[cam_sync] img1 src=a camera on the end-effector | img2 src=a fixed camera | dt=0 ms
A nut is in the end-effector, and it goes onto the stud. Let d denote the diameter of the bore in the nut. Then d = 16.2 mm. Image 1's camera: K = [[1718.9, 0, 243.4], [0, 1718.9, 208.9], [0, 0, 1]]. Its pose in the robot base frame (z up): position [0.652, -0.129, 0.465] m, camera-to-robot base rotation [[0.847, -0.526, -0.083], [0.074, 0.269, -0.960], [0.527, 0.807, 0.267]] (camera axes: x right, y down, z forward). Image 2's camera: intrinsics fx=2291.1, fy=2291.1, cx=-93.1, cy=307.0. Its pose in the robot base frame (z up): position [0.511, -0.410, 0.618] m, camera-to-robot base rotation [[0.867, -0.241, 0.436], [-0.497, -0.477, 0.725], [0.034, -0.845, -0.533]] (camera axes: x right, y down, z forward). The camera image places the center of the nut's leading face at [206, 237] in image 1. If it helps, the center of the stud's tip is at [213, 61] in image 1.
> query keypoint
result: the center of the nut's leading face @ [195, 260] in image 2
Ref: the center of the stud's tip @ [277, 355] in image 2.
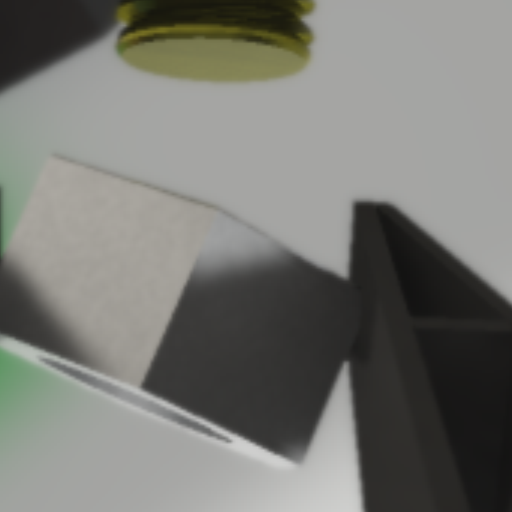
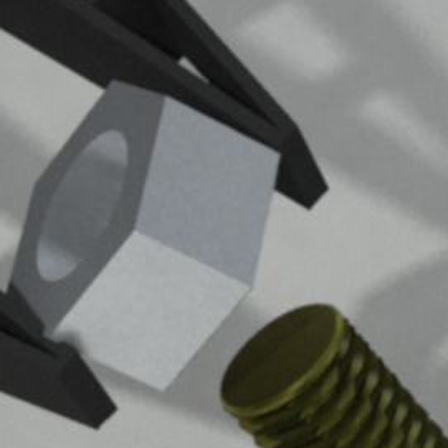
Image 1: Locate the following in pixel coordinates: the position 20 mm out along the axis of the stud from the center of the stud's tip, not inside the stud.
[202, 316]
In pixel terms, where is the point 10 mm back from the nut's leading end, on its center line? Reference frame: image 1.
[153, 356]
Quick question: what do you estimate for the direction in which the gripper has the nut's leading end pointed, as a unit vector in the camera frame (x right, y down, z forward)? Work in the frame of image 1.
[0.39, -0.90, 0.18]
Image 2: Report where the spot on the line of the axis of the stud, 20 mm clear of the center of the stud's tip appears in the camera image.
[158, 218]
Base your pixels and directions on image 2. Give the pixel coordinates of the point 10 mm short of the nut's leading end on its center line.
[111, 220]
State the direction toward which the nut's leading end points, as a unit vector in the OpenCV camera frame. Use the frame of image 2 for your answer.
[0.86, 0.39, 0.32]
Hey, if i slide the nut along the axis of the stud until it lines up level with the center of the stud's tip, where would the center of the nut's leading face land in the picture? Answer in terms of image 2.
[277, 354]
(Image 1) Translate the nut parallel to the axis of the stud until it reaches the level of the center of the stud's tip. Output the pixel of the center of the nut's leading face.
[214, 61]
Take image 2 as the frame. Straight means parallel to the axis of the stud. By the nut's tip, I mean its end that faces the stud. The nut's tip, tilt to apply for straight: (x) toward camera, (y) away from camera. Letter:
x
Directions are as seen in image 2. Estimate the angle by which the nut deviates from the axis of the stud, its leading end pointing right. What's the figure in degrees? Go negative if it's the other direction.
21
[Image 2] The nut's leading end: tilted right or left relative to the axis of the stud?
right
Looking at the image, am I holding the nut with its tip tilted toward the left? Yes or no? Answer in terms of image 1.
No
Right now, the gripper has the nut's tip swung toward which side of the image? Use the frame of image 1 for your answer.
Right
